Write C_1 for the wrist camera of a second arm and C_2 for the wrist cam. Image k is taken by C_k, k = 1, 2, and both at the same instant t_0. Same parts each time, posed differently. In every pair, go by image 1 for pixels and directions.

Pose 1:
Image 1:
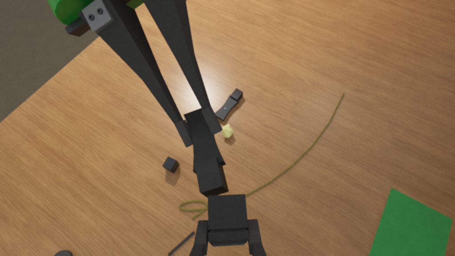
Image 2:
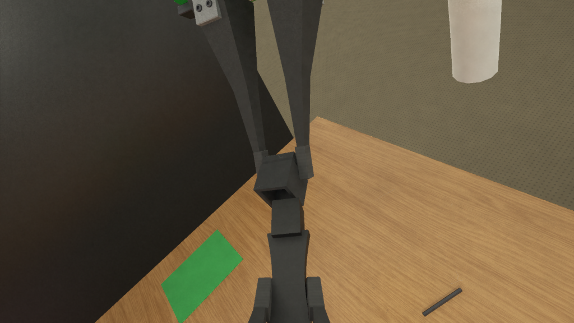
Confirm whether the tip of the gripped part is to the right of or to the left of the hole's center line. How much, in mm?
7.3 mm left

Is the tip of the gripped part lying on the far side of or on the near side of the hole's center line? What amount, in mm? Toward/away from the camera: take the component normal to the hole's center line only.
0.9 mm to the far side

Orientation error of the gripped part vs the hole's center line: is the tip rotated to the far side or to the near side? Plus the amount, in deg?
4 degrees to the near side

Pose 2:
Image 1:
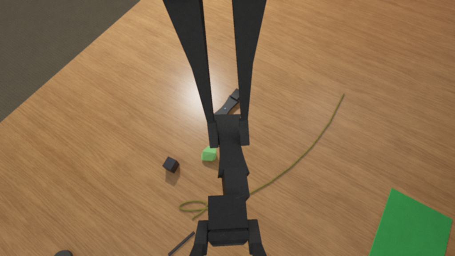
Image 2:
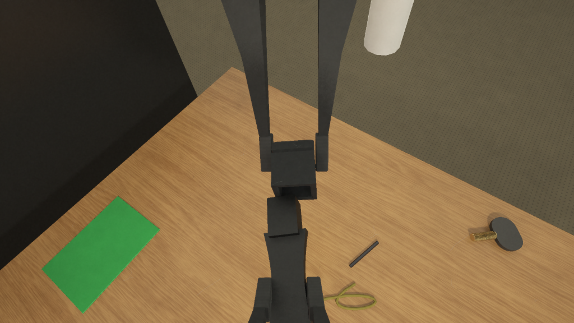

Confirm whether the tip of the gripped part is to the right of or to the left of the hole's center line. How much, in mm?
6.7 mm right

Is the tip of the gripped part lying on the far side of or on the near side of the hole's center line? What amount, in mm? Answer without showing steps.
9.5 mm to the far side

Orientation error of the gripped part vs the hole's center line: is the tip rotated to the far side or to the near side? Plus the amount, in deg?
0 degrees

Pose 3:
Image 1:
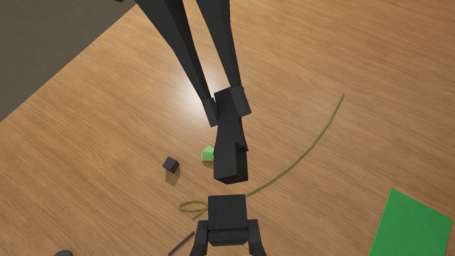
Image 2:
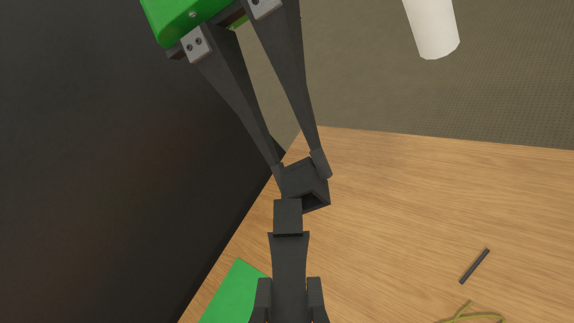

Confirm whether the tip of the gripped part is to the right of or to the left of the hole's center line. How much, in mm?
3.7 mm right

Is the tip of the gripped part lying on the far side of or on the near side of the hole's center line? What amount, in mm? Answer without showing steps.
15.6 mm to the near side

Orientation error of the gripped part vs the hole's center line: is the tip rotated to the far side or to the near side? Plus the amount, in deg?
0 degrees

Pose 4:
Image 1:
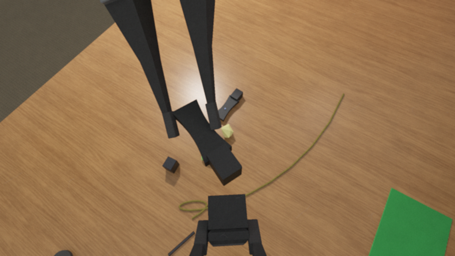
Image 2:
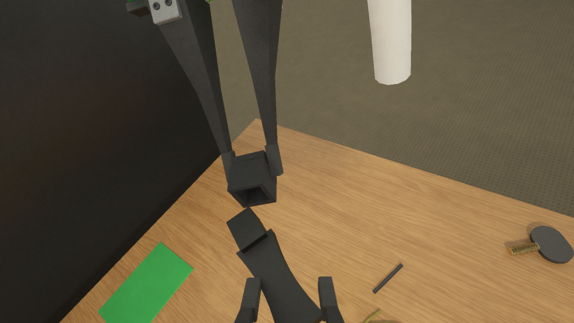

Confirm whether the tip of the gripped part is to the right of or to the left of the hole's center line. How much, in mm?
5.2 mm right

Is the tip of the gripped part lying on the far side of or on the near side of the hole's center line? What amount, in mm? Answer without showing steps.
0.3 mm to the far side

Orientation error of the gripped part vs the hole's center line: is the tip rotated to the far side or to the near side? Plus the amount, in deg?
0 degrees

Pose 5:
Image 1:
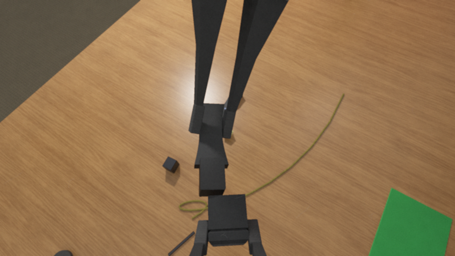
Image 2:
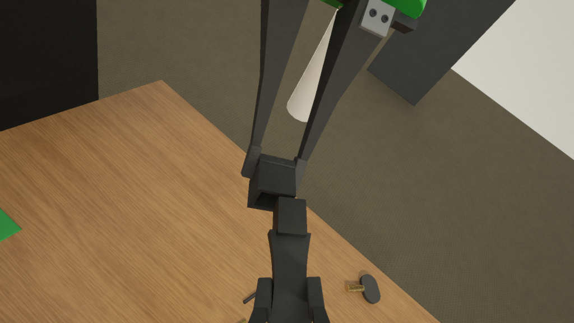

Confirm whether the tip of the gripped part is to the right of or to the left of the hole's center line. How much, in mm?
9.1 mm left

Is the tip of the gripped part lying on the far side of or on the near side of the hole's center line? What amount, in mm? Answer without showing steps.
6.2 mm to the near side

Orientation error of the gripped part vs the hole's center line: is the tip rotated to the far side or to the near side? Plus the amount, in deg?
2 degrees to the near side
